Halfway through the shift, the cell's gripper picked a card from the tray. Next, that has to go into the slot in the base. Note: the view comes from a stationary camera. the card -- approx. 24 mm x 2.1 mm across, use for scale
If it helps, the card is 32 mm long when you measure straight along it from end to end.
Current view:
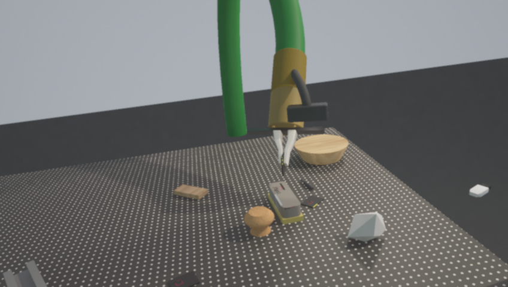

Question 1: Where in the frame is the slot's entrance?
[282, 186]
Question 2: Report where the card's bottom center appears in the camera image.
[284, 173]
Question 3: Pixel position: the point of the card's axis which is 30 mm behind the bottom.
[282, 155]
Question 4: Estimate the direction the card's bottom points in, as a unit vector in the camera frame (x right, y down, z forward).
[0.10, 0.93, 0.34]
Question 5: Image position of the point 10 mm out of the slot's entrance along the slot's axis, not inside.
[281, 180]
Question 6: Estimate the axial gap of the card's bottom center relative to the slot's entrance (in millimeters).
20.0 mm
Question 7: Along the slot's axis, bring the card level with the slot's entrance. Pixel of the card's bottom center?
[285, 184]
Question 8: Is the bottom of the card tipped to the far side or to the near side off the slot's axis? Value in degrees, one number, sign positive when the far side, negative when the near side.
0
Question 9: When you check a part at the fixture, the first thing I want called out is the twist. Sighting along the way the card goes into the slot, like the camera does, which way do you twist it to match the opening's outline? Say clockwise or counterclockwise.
counterclockwise
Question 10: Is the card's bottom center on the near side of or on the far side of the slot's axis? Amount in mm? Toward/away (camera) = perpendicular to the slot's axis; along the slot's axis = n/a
Can't tell exactly from this view: somewhere between 3.0 mm to the near side and 12.0 mm to the far side. A closer look or another angle would help.
